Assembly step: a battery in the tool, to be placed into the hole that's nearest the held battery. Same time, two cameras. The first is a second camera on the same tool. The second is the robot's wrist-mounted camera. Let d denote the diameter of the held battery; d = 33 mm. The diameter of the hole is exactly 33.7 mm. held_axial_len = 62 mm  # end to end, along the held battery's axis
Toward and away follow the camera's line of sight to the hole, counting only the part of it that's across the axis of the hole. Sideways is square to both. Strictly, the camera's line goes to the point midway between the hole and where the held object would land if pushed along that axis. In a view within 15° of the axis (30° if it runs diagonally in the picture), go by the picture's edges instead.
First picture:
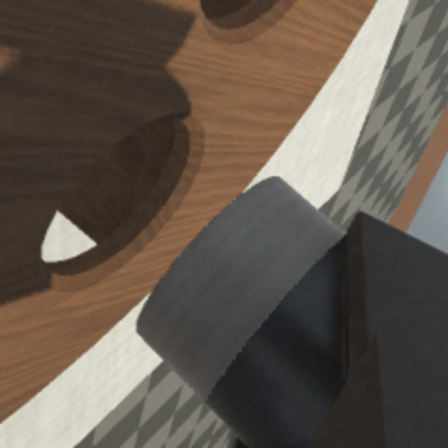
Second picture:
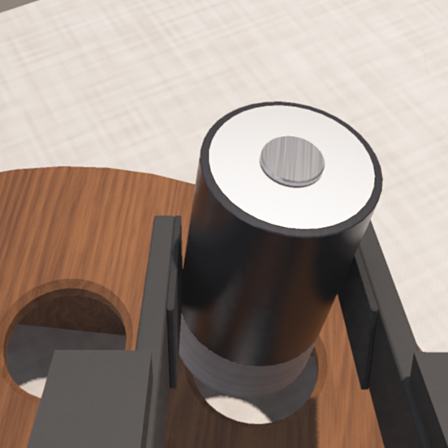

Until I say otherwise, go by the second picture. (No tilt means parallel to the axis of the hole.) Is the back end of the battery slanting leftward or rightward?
It slants rightward.
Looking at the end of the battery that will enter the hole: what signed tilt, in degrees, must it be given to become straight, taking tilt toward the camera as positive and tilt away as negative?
-4°
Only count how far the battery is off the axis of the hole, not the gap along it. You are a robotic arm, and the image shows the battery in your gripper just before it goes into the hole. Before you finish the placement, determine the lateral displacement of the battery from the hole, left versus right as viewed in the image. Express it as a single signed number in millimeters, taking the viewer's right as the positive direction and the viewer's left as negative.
-3.7 mm
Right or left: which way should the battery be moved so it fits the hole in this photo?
right
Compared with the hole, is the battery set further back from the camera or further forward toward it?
Further forward
